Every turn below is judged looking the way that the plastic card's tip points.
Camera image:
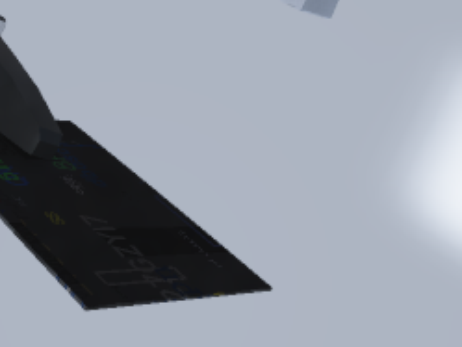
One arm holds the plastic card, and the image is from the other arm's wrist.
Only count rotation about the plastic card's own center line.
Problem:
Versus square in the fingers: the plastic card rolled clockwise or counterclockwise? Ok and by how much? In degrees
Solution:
clockwise, 15.1°
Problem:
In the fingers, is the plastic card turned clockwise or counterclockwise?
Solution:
clockwise
